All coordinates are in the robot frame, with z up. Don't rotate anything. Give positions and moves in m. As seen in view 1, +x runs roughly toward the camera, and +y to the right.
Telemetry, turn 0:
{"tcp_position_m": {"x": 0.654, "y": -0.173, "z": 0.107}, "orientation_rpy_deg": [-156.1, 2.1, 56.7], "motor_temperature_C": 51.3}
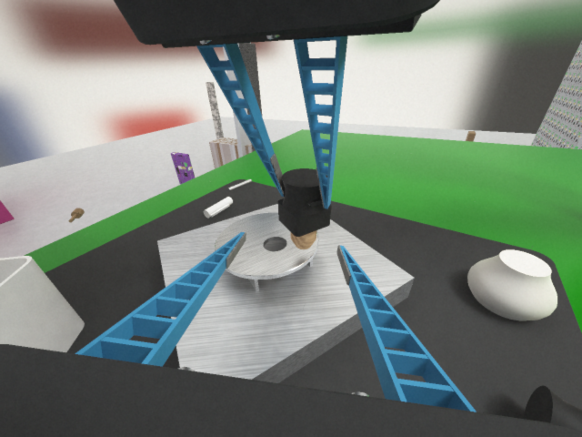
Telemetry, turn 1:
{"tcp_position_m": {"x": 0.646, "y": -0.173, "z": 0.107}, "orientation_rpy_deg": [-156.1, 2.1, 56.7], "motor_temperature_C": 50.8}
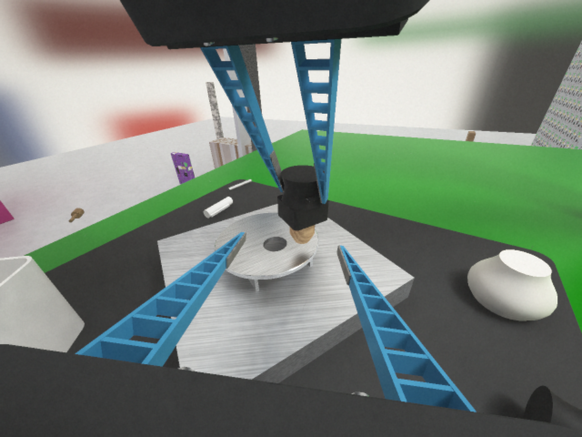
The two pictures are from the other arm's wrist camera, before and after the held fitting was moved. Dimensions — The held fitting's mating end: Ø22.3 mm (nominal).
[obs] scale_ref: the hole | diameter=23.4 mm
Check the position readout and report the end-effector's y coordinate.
-0.173
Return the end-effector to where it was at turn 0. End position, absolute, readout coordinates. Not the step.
{"x": 0.654, "y": -0.173, "z": 0.107}
